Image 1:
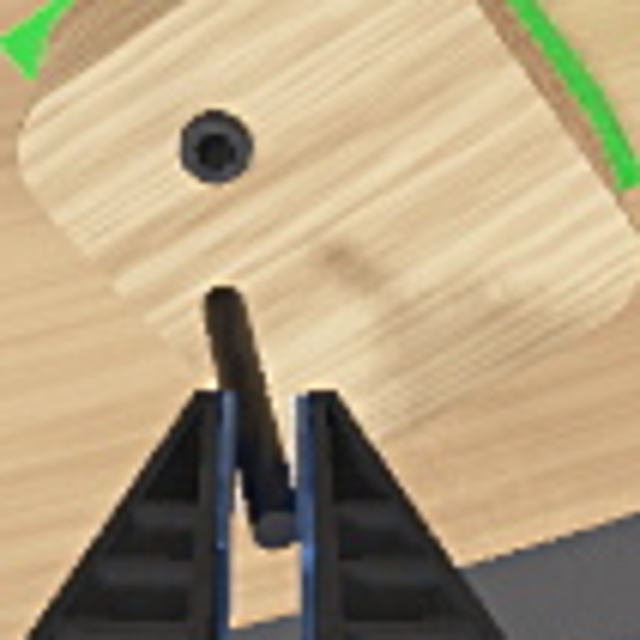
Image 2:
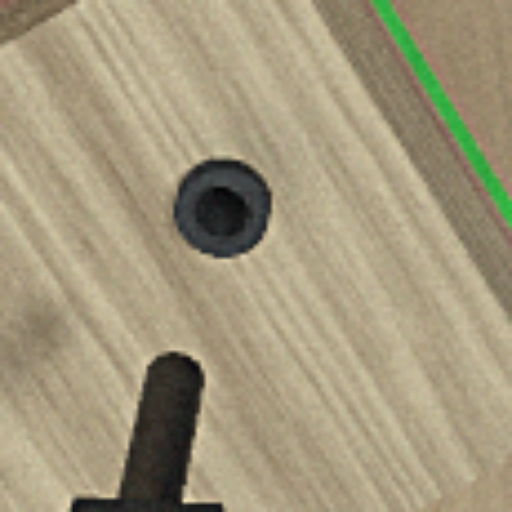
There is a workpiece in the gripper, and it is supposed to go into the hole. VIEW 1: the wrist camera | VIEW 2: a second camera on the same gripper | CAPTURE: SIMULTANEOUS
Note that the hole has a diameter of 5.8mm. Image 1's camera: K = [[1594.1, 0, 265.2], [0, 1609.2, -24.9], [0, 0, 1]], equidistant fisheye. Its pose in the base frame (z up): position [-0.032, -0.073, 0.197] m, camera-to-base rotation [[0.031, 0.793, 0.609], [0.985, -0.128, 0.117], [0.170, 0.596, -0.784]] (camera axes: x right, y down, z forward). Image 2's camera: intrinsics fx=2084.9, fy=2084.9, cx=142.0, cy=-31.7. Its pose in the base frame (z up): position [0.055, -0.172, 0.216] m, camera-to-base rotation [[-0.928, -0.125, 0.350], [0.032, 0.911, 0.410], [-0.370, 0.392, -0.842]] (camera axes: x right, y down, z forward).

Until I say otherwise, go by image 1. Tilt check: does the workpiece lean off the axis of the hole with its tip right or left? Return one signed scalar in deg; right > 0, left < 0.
-8.9

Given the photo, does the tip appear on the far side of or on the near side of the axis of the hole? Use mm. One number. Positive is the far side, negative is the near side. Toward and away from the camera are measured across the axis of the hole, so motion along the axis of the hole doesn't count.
0.5

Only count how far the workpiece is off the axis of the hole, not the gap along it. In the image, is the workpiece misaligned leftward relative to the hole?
No

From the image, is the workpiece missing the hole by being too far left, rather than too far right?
No
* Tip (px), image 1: (222, 303)
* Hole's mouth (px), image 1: (215, 154)
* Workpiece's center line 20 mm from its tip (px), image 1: (247, 407)
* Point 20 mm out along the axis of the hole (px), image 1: (211, 233)
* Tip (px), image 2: (175, 377)
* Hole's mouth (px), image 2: (221, 214)
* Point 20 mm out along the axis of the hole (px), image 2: (200, 292)
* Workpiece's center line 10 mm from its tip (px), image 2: (161, 446)
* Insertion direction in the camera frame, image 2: [0.13, -0.26, 0.96]
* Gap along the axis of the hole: 34.6 mm
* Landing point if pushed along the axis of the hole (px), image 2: (214, 229)
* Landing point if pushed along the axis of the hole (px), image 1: (228, 158)

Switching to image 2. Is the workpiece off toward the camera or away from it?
away
